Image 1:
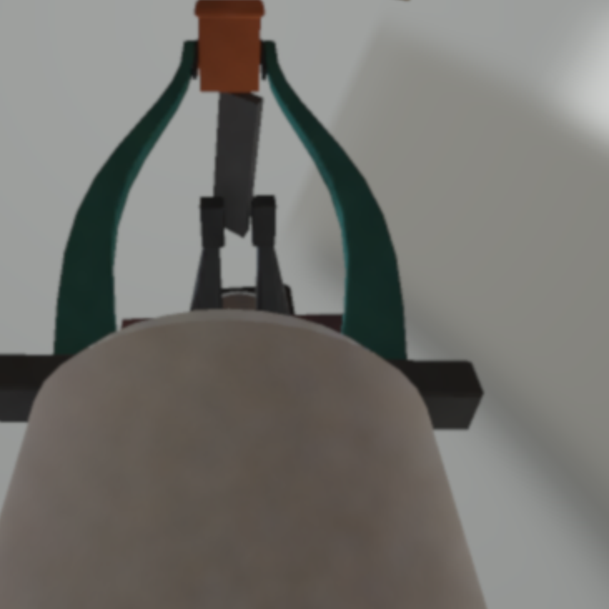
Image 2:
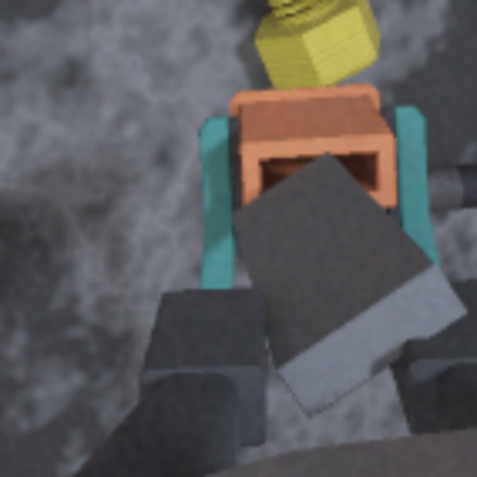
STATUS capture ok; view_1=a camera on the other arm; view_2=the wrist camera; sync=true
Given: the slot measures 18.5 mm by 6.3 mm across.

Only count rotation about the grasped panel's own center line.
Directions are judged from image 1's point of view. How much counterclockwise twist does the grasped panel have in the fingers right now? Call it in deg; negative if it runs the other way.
-31
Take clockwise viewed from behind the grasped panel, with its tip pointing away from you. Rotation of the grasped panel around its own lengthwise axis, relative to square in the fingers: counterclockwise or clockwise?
Counterclockwise
